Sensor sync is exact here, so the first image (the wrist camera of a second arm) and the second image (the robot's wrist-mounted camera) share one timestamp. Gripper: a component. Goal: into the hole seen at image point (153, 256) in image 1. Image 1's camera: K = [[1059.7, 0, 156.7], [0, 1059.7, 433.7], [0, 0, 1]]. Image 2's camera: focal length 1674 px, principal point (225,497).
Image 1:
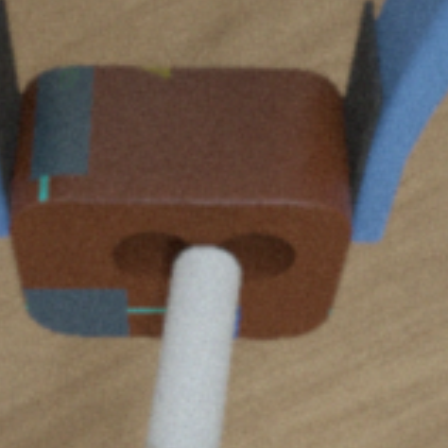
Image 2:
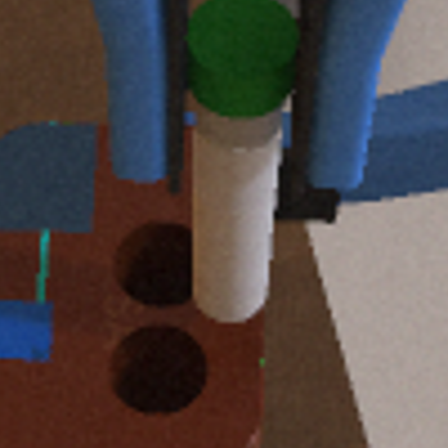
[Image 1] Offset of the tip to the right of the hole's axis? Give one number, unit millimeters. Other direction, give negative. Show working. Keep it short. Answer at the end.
Tip at (207,265), hole at (153,256)
Gap along the axis ≈ 6.6 mm
Pushed straight in, it lands at (207,222)
Its miss has a component of 53.5 px right
Scale that way ≈ 7.68 px/mm
Offset = 53.5 / 7.68 = 7.0 mm
So: 7.0
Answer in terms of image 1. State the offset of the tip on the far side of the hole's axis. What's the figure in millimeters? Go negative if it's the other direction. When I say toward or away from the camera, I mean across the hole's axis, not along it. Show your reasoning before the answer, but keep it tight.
Image 1: tip at (207,265), hole at (153,256)
Image 2: tip at (229,293), hole at (162,264)
Let g be the gap along the axis, d the offset away from image 1's camera, and s the offset to the right in image 1
s ≈ 7.0 mm
In image 1 it looks 0.9 mm out along the axis: 0.83 g + 0.56 d - 0.02 s = 0.9
In image 2 it looks 7.2 mm across the axis (right is positive): -1.0 d - 0.08 s = 7.2
Solving: g = 6.5 mm, d = -7.8 mm
So: -7.8
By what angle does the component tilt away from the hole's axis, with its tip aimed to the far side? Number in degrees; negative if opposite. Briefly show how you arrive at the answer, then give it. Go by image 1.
Tip at (207,265)
20 mm back along its center line: (188,407)
If it were straight, that would be at (208,410)
The difference has a component of 1.3 px to the near side
At about 3.81 px/mm, that's 1.3 / 3.81 = 0.3 mm
Its back end leans asin(0.3 / 20) = 1° that way, so its tip points to the far side
So: 1
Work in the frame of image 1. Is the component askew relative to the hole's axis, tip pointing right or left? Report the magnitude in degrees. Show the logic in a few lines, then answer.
Tip at (207,265)
20 mm back along its center line: (188,407)
If it were straight, that would be at (208,410)
The difference has a component of 20.2 px left
At about 8.61 px/mm, that's 20.2 / 8.61 = 2.3 mm
Its back end leans asin(2.3 / 20) = 7° that way, so its tip points right
So: Right, 7°
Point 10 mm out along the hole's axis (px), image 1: (152,321)
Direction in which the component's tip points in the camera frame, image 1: [0.14, -0.89, 0.43]
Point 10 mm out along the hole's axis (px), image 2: (159,221)
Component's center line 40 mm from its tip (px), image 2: (242,47)
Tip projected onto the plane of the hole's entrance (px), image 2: (228,319)
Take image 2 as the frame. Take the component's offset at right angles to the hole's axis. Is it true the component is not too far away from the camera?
Yes
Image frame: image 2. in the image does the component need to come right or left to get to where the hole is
left
